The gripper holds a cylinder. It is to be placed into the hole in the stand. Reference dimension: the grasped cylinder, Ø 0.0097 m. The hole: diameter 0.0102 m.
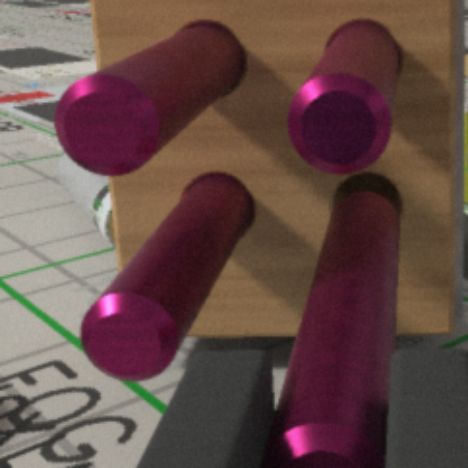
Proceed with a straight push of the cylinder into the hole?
Yes. It's lined up and straight, so slide it straight in.
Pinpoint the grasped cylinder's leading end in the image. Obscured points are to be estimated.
x=365, y=222
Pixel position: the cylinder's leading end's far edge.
x=361, y=245
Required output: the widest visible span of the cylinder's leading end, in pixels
50 px
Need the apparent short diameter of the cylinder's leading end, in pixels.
47 px
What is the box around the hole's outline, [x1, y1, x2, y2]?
[332, 173, 401, 239]
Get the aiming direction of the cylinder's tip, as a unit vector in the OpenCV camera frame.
[-0.01, -0.27, 0.96]
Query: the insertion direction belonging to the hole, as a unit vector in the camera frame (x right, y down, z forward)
[-0.01, -0.27, 0.96]
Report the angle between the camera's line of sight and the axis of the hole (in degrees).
18°
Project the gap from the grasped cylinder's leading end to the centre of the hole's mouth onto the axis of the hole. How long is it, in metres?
0.0065 m
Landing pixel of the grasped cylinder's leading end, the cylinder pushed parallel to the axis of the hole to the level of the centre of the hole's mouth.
x=367, y=207
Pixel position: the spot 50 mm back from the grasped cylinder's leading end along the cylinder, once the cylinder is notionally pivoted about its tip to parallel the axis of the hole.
x=334, y=418
